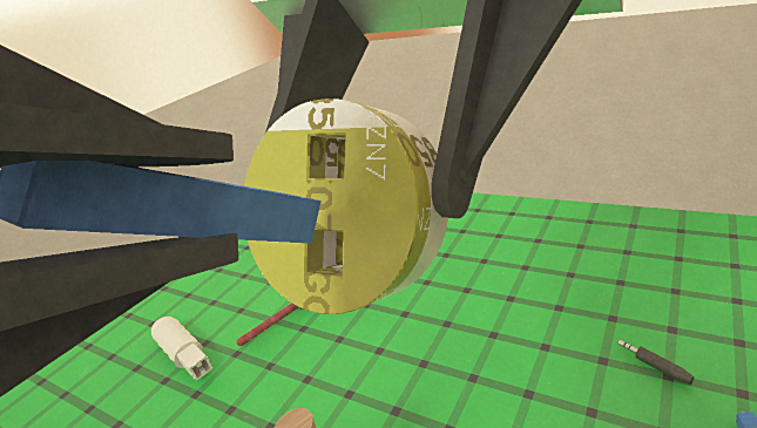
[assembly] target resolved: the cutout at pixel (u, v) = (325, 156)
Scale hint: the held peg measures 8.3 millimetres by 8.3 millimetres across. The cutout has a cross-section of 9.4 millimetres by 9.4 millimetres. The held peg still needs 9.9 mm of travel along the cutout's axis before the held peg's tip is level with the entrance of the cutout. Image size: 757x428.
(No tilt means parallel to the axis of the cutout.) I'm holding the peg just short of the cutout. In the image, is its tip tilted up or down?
Down
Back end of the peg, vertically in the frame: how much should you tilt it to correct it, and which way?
9°, down
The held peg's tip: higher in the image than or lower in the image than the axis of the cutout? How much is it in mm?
lower, 12.7 mm
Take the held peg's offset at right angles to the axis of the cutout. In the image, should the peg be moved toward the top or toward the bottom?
Top
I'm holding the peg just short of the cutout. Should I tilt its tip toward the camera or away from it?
Away from the camera.
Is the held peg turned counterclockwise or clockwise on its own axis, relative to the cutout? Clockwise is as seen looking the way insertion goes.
clockwise
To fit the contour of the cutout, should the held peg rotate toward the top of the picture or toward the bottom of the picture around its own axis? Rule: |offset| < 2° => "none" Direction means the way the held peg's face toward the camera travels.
up
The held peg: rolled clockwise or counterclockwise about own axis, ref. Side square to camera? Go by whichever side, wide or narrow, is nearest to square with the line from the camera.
clockwise
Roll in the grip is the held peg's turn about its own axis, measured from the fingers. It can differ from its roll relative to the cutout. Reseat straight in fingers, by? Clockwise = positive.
-12°
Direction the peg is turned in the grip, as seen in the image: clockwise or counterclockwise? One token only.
clockwise
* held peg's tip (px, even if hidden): (302, 218)
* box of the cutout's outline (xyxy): [307, 134, 344, 178]
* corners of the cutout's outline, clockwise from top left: (309, 135), (344, 134), (343, 178), (307, 177)
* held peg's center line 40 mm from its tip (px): (73, 191)
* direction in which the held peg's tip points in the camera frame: [0.45, 0.19, 0.87]
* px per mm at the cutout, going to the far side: 3.7
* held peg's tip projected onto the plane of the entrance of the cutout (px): (332, 214)
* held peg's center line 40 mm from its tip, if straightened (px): (76, 242)
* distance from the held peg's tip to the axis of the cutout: 12.8 mm
